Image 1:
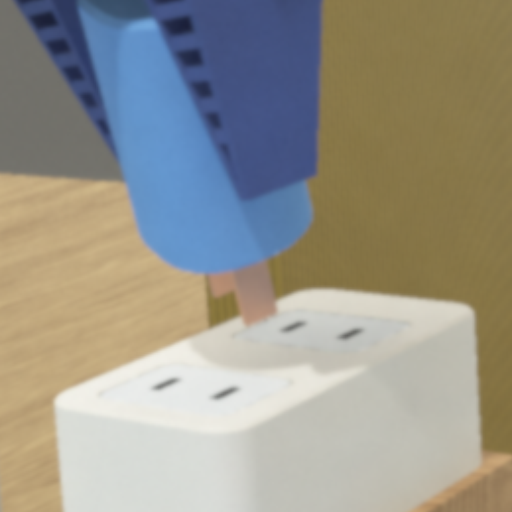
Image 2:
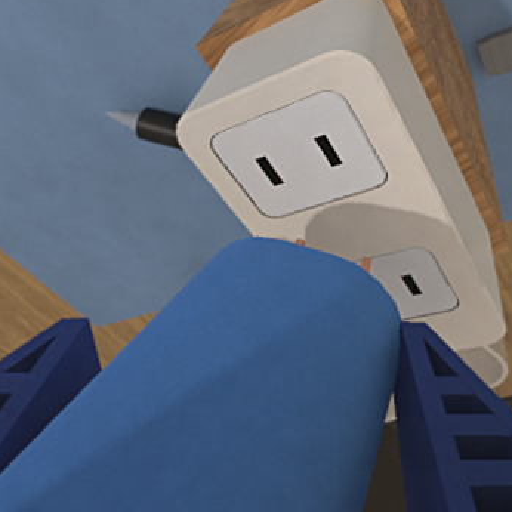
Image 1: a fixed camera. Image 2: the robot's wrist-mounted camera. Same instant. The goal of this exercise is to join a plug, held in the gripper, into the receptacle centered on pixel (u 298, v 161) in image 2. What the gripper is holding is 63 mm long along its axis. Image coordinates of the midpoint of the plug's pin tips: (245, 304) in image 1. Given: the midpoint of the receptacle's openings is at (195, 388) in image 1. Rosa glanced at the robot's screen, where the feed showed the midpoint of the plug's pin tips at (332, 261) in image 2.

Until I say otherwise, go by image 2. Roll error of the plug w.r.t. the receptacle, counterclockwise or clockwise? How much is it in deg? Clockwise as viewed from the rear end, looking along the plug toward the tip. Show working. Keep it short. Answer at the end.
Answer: Across its tip, its midline runs from (296, 251) to (369, 272)
Matched to the receptacle, that would run from (300, 268) to (367, 254)
So it's rolled about 31° clockwise
Answer: 31° clockwise

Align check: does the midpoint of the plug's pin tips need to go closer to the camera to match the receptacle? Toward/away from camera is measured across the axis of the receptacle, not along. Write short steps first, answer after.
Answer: Image 2: tip at (332, 261), receptacle at (298, 161)
Image 1: tip at (245, 304), receptacle at (195, 388)
Let g be the gap along the axis, d the offset away from image 2's camera, and s the offset to the right in image 2
s ≈ 10.1 mm
In image 2 it looks 15.9 mm out along the axis: 0.63 g + 0.77 d - 0.07 s = 15.9
In image 1 it looks 14.0 mm out along the axis: 0.96 g + 0.07 d + 0.28 s = 14.0
Solving: g = 10.7 mm, d = 12.8 mm
Answer: Yes

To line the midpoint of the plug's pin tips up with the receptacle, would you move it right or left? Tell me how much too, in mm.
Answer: 10.1 mm left

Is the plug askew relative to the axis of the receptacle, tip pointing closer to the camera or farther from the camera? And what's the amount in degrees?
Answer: 13° farther

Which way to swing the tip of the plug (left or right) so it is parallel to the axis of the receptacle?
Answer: Left

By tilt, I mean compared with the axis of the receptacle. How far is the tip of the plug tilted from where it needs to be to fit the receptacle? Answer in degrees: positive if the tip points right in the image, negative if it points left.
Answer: +13°

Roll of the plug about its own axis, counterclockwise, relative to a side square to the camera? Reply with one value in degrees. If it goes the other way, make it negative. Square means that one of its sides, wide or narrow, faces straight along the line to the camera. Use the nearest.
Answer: 18

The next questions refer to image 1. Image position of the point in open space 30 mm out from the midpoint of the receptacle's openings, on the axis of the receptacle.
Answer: (182, 217)

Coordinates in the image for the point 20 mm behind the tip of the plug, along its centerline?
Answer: (221, 207)

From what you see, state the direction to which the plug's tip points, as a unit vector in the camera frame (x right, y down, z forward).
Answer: [0.22, 0.88, 0.42]

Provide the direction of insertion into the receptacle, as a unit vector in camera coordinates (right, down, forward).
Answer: [0.07, 0.98, 0.16]

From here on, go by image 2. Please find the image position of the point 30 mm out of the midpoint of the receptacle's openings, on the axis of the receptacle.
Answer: (259, 295)

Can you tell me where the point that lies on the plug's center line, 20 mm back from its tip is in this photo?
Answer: (291, 334)

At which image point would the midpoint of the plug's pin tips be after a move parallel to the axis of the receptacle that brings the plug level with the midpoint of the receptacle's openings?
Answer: (339, 220)

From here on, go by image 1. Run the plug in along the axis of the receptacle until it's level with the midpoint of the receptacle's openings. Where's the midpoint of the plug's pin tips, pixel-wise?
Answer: (249, 363)

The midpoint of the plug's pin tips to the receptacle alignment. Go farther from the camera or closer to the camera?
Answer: Closer
